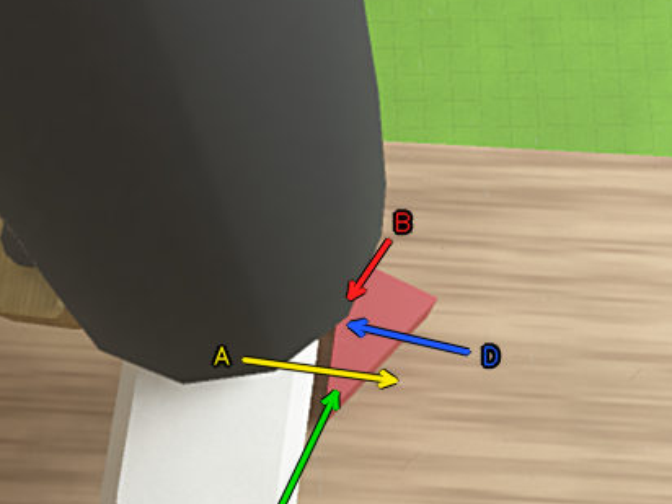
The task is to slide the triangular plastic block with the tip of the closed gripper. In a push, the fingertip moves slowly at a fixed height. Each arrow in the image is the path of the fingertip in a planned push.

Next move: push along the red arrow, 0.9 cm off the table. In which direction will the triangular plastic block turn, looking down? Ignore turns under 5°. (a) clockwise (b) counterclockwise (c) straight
b
